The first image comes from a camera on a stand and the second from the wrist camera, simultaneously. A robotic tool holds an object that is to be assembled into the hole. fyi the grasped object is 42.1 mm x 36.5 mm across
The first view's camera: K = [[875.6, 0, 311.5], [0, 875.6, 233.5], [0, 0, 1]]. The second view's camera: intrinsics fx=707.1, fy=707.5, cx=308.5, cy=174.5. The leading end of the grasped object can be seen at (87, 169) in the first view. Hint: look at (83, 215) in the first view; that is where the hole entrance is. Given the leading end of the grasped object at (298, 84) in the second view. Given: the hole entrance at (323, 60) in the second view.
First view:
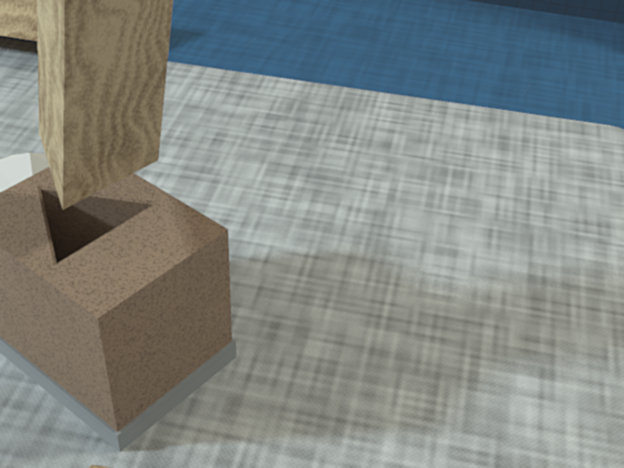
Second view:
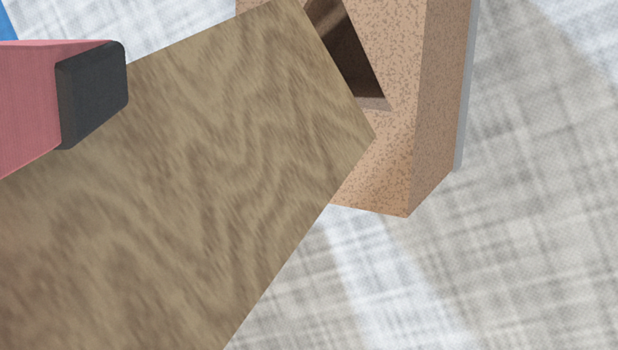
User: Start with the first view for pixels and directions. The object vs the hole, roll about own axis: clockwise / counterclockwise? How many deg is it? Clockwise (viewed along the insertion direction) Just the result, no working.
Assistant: 3° counterclockwise

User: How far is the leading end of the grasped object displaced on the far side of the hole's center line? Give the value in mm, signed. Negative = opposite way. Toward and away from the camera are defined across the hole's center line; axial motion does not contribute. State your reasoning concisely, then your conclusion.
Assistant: The first view: leading end at (87, 169), hole at (83, 215)
The second view: leading end at (298, 84), hole at (323, 60)
Let g be the gap along the axis, d the offset away from the first view's camera, and s the offset to the right in the first view
s ≈ 3.8 mm
In the first view it looks 15.2 mm out along the axis: 0.79 g + 0.62 d = 15.2
In the second view it looks 7.8 mm out along the axis: 0.41 g - 0.74 d - 0.53 s = 7.8
Solving: g = 20.7 mm, d = -1.8 mm
=> -1.8

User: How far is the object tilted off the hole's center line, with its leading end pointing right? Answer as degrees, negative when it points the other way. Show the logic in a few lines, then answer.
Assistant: Leading end at (87, 169)
50 mm back along its center line: (91, 35)
If it were straight, that would be at (65, 33)
The difference has a component of 25.0 px right
At about 3.43 px/mm, that's 25.0 / 3.43 = 7.3 mm
Its tail end leans asin(7.3 / 50) = 8° that way, so its leading end points left
=> -8

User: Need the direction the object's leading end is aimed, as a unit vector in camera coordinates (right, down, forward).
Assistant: [-0.18, 0.76, 0.63]

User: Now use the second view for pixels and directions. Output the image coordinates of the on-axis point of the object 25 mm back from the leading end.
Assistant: (263, 113)

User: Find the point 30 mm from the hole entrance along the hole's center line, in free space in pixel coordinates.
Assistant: (275, 75)

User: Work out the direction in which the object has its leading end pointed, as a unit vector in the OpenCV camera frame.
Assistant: [0.32, -0.38, 0.87]

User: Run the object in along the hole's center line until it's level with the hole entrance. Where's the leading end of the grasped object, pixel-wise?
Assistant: (329, 74)

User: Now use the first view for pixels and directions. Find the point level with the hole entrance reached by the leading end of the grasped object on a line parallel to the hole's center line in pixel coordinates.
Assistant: (95, 217)
